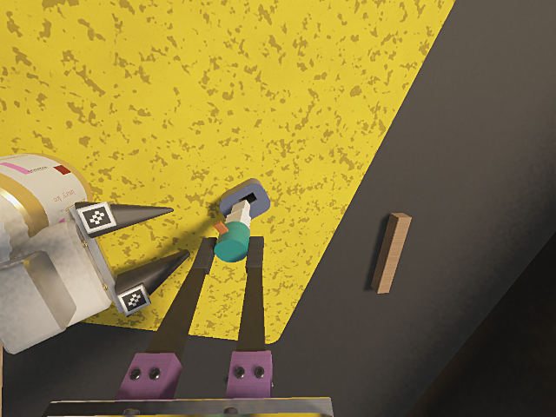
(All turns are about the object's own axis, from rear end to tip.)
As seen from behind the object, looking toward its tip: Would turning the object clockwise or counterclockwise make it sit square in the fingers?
Clockwise
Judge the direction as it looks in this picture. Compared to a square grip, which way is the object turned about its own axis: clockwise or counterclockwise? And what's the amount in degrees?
Counterclockwise, 27°
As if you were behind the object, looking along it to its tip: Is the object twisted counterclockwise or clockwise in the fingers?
Counterclockwise
